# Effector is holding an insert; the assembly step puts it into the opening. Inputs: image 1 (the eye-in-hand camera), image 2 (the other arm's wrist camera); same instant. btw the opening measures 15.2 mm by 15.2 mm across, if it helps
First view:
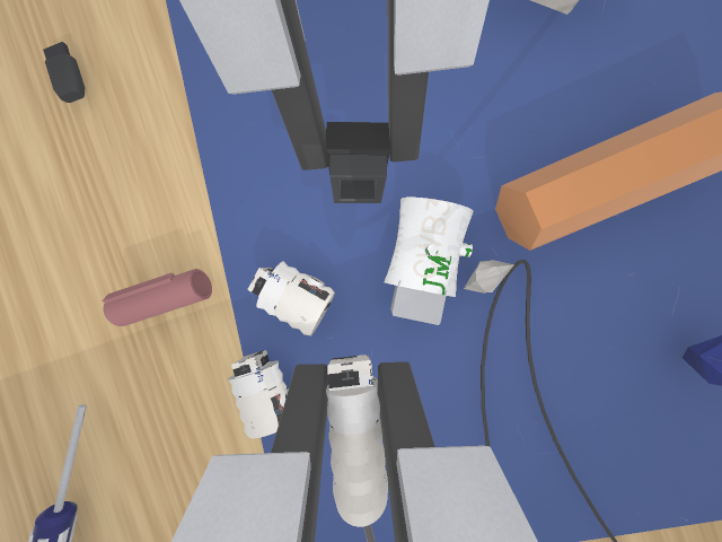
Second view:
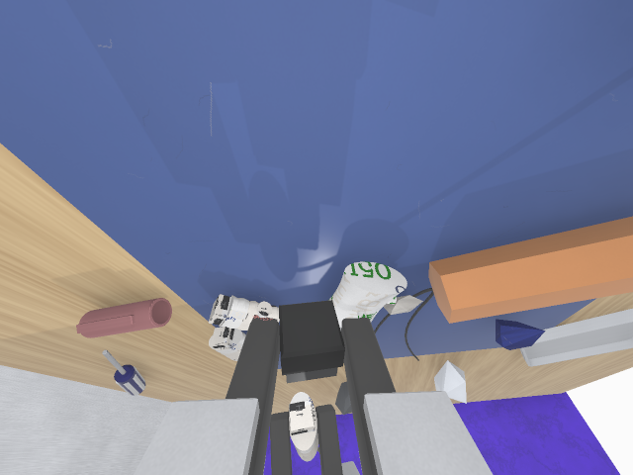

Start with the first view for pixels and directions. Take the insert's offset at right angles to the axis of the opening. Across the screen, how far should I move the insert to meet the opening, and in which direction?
3.9 mm to the right

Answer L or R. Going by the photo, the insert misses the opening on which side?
L

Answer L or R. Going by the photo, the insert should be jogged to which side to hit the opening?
R

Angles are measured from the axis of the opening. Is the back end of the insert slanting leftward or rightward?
It slants rightward.

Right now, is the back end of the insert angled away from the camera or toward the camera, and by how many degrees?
Away from the camera, 3 degrees

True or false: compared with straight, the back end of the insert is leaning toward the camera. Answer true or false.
false
